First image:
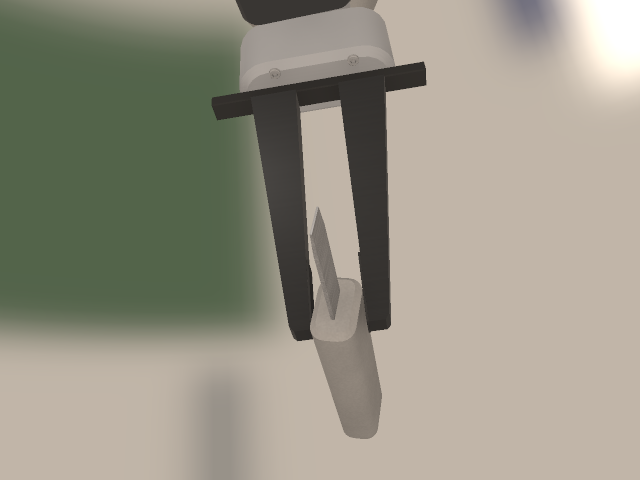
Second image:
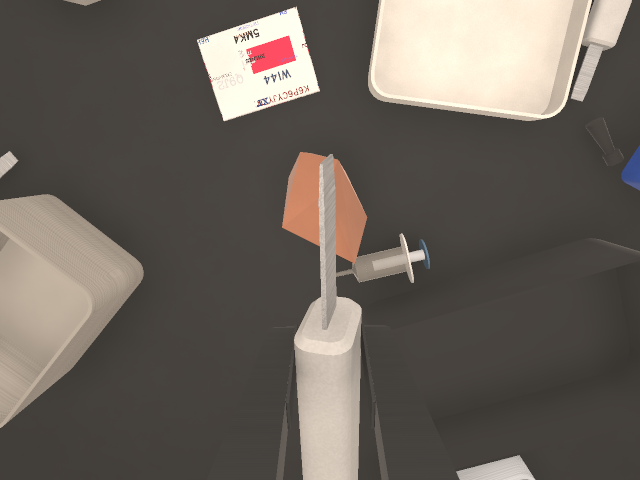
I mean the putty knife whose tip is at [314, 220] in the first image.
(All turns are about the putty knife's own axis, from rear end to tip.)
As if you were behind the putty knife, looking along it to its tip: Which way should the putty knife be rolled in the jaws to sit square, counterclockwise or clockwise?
Clockwise
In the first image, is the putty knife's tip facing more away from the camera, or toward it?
Toward
